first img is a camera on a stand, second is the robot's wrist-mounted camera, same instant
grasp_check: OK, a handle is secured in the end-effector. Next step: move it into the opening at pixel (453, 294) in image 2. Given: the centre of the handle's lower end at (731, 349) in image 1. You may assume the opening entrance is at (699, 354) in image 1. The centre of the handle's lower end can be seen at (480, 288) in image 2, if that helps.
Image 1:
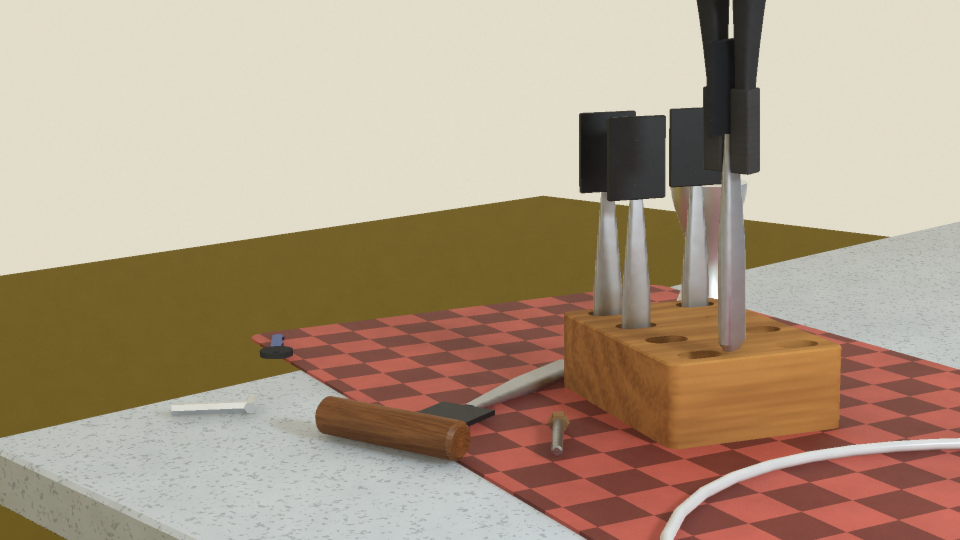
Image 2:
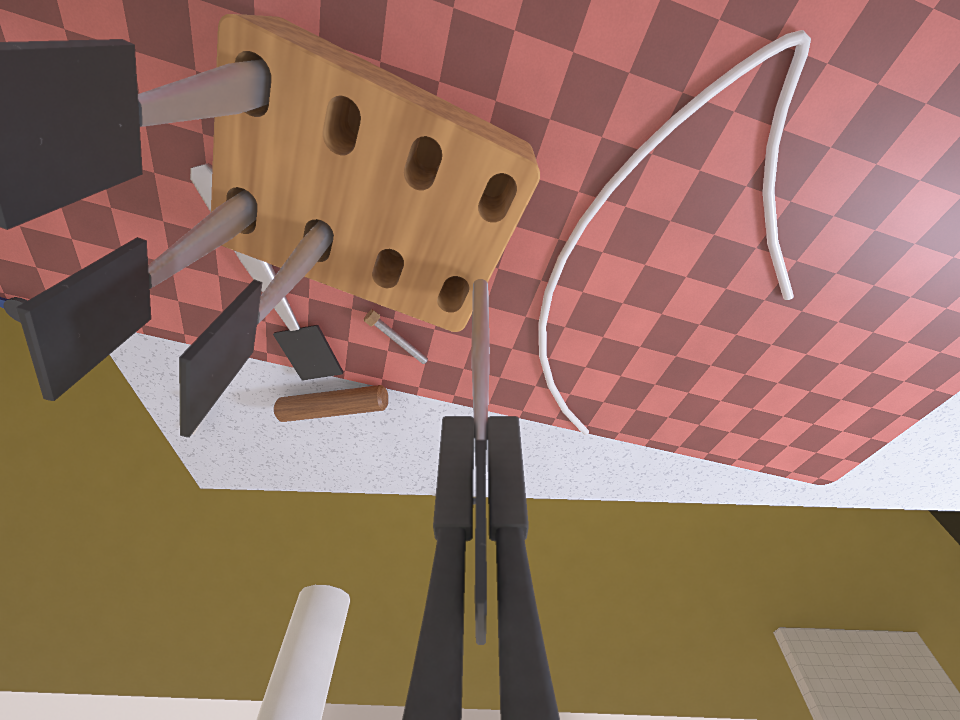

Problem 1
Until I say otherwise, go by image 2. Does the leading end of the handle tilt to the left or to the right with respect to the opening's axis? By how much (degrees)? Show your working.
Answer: Leading end at (480, 288)
50 mm back along its center line: (480, 360)
If it were straight, that would be at (477, 353)
The difference has a component of 4.5 px to the right
At about 2.66 px/mm, that's 4.5 / 2.66 = 1.7 mm
Its tail end leans asin(1.7 / 50) = 2° that way, so its leading end points to the left
Answer: Left, 2°

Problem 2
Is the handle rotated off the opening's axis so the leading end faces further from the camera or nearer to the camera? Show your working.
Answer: Leading end at (480, 288)
50 mm back along its center line: (480, 360)
If it were straight, that would be at (477, 353)
The difference has a component of 6.6 px further from the camera
At about 2.1 px/mm, that's 6.6 / 2.1 = 3.1 mm
Its tail end leans asin(3.1 / 50) = 4° that way, so its leading end points nearer to the camera
Answer: Nearer

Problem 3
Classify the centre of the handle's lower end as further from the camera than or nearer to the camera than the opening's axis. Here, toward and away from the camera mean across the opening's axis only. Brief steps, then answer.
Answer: Image 2: leading end at (480, 288), opening at (453, 294)
Image 1: leading end at (731, 349), opening at (699, 354)
Let g be the gap along the axis, d the offset away from image 2's camera, and s the offset to the right in image 2
s ≈ 12.6 mm
In image 2 it looks -5.0 mm out along the axis: 0.5 g + 0.86 d - 0.05 s = -5.0
In image 1 it looks 2.6 mm out along the axis: 0.97 g - 0.17 d - 0.17 s = 2.6
Solving: g = 3.6 mm, d = -7.2 mm
Answer: Nearer

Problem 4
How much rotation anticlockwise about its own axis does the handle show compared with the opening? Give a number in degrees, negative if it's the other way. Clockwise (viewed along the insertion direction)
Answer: +24
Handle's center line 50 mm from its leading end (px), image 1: (731, 239)
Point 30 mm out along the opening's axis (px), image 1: (700, 289)
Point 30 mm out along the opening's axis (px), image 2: (447, 330)
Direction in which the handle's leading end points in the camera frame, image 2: [0.00, -0.67, 0.75]
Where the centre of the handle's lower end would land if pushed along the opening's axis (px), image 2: (480, 284)
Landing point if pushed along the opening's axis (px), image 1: (731, 357)

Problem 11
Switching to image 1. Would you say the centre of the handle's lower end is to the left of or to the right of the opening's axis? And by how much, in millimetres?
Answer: Right, 14.1 mm
